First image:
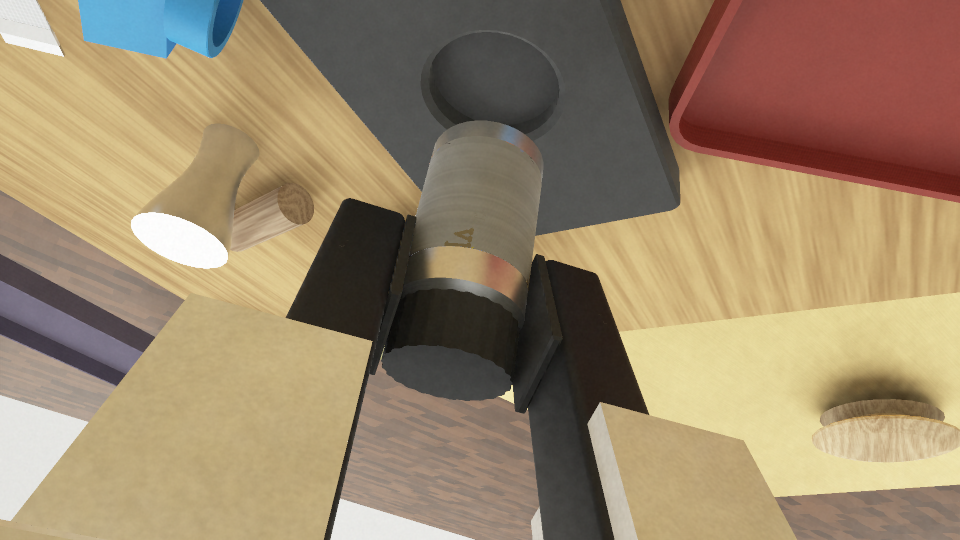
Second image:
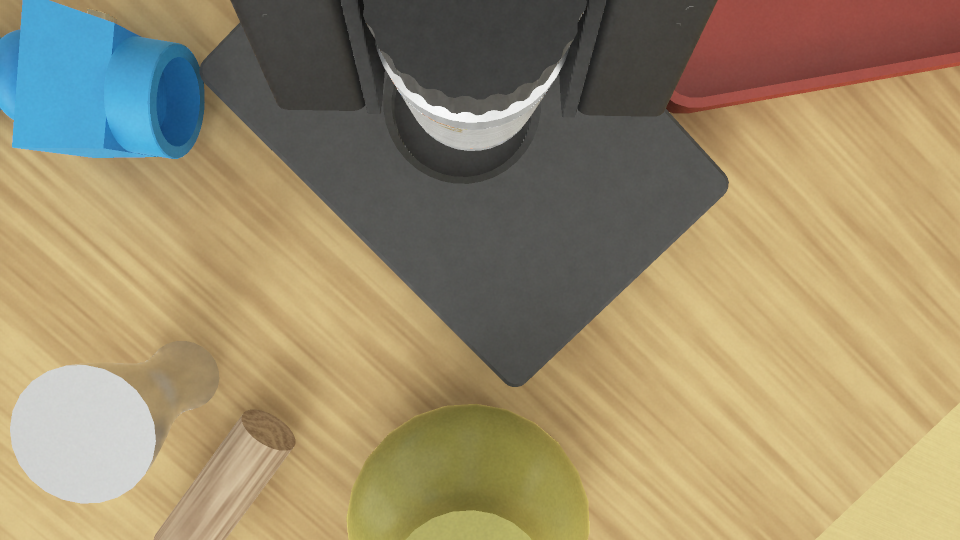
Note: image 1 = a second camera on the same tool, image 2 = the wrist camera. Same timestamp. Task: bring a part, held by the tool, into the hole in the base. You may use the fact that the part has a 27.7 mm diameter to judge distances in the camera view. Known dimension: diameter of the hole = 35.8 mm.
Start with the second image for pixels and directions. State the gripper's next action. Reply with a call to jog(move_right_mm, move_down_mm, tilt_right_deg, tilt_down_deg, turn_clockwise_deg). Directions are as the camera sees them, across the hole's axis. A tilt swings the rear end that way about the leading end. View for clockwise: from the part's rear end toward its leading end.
jog(-2.4, 0.1, 0, 0, 0)
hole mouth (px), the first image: (492, 94)
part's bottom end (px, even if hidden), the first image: (489, 156)
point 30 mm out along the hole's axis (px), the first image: (475, 177)
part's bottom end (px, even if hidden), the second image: (472, 85)
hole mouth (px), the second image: (462, 104)
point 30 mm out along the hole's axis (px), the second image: (460, 78)
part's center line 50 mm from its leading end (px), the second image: (473, 7)
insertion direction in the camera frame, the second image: [-0.02, -0.11, 0.99]
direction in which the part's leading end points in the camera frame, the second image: [-0.02, -0.11, 0.99]
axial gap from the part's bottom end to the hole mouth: 22.3 mm
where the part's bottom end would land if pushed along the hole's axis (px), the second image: (471, 103)
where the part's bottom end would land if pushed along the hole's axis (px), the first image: (500, 97)

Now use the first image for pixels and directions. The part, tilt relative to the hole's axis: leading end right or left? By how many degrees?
0 deg
